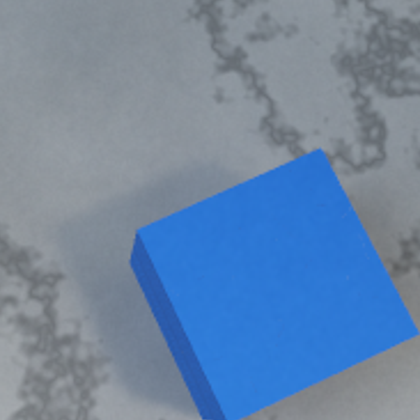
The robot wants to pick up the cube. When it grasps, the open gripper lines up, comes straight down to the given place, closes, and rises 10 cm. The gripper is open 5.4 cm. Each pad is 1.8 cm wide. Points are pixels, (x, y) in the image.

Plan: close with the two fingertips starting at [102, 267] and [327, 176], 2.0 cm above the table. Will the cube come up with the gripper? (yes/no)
yes
